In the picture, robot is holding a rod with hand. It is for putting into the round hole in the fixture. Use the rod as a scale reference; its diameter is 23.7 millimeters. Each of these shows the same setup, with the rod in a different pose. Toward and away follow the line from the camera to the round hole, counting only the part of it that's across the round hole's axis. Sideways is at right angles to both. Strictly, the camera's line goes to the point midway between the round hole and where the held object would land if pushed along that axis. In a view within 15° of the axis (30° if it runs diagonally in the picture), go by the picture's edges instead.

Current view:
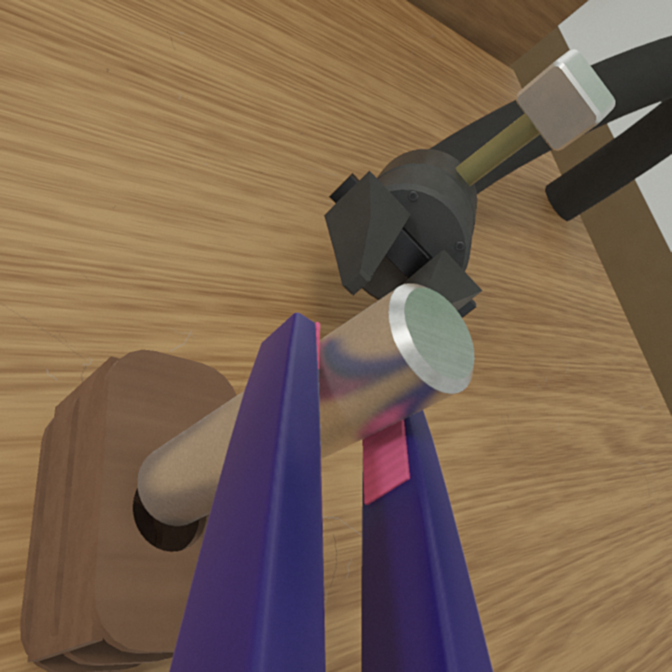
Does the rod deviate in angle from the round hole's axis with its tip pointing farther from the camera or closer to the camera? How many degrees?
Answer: farther, 1 degree
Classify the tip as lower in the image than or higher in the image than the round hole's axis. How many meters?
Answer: higher, 0.0057 m
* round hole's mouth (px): (171, 509)

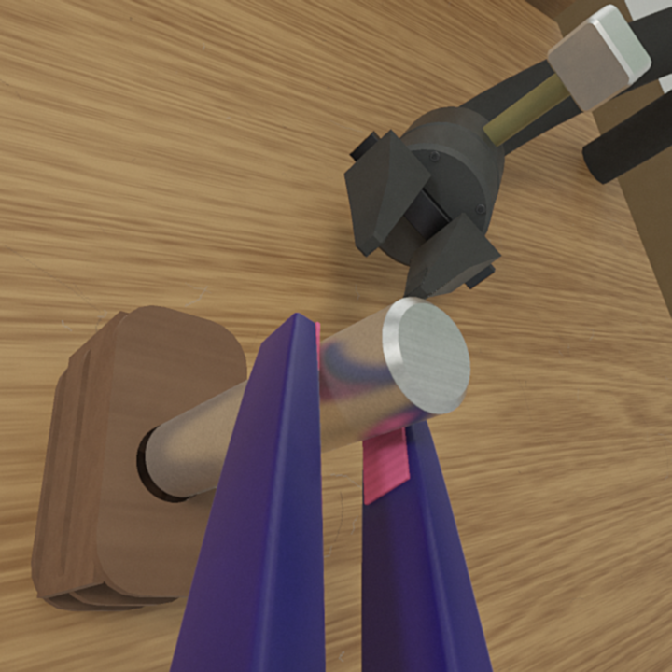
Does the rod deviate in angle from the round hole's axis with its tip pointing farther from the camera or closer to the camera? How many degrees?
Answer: farther, 3 degrees
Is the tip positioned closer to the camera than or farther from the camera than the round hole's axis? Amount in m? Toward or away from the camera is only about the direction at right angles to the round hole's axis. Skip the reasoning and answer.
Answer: farther, 0.0003 m
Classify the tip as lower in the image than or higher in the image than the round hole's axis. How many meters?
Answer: higher, 0.0003 m
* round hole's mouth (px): (173, 462)

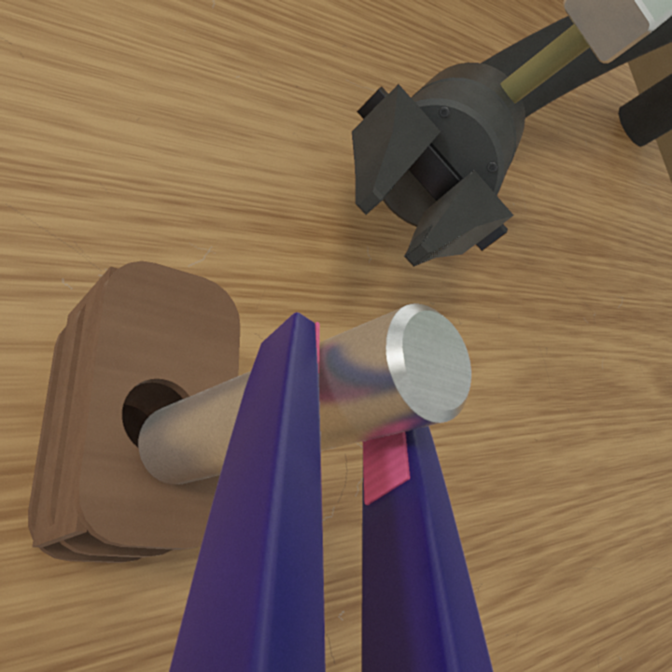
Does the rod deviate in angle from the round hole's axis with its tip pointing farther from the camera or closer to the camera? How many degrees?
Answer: closer, 1 degree
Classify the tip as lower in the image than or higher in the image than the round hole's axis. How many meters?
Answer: lower, 0.0096 m
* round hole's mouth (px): (160, 416)
